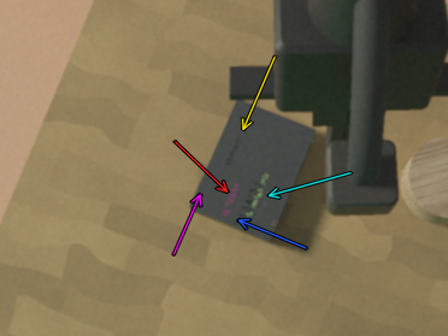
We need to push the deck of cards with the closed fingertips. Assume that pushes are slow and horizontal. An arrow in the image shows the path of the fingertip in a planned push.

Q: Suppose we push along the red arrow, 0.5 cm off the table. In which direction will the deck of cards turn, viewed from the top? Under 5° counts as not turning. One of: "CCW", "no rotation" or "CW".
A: CCW
